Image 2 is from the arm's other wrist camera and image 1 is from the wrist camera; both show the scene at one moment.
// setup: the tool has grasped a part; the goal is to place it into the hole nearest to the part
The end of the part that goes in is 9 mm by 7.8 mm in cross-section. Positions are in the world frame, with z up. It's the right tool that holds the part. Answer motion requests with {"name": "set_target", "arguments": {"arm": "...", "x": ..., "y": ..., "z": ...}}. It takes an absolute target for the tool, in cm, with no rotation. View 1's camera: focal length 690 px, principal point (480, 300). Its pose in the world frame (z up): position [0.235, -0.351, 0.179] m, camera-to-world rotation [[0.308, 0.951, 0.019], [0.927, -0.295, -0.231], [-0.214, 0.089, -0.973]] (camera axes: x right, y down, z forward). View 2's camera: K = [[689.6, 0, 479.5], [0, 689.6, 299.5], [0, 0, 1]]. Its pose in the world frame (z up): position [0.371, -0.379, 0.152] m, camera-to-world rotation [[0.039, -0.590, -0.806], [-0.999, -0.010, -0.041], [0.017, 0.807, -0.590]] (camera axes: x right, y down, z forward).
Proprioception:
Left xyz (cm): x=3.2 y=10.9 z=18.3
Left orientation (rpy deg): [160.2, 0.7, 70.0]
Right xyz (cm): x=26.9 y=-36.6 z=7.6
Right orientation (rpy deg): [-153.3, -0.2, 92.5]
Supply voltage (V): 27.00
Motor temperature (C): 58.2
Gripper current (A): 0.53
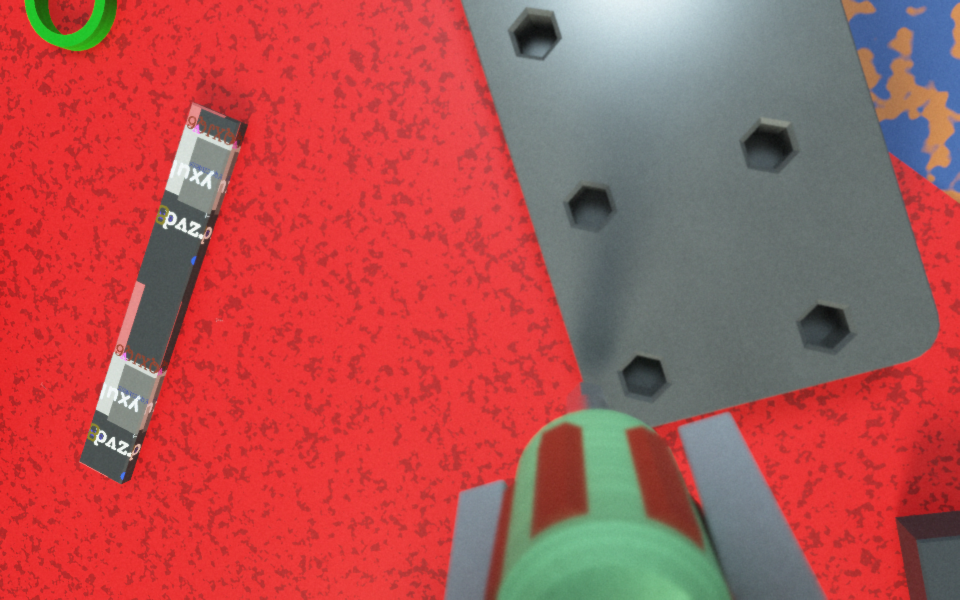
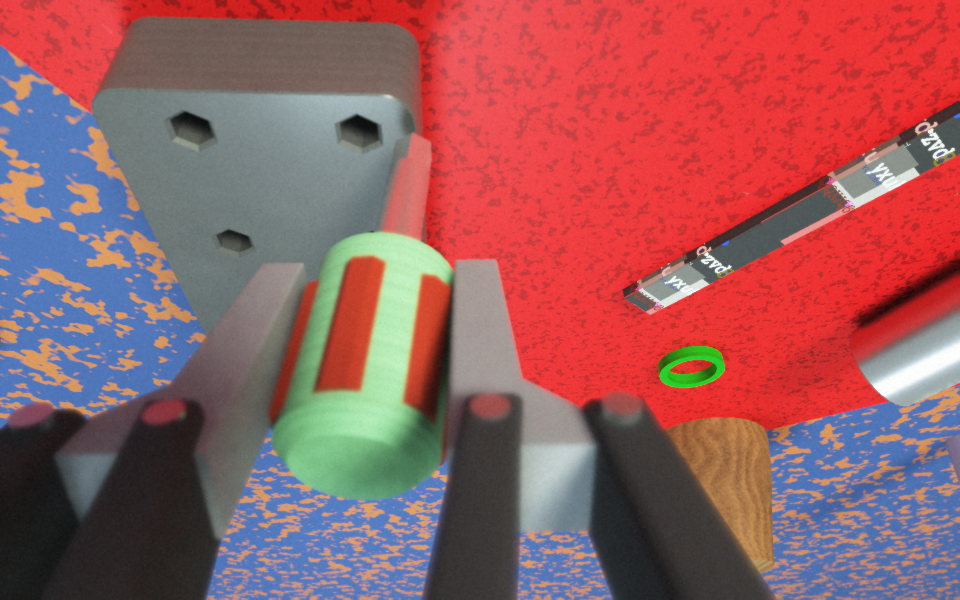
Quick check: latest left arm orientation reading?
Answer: [160.2, 0.7, 70.0]
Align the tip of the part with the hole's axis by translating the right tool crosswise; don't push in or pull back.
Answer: {"name": "set_target", "arguments": {"arm": "right", "x": 26.8, "y": -35.3, "z": 7.6}}
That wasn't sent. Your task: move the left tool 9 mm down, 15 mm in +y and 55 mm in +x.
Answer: {"name": "set_target", "arguments": {"arm": "left", "x": 8.7, "y": 12.4, "z": 17.4}}
